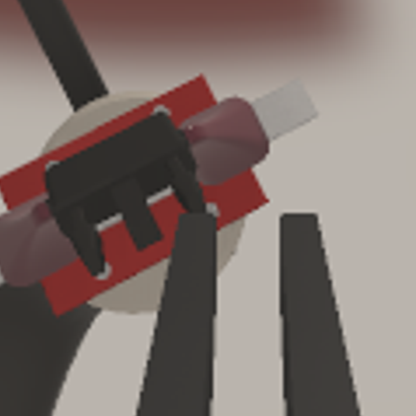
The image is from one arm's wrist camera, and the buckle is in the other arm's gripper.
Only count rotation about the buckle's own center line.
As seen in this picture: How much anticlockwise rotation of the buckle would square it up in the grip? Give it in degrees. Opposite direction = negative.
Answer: 0
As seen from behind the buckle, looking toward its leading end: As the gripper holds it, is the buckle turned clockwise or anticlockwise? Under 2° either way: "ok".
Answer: ok
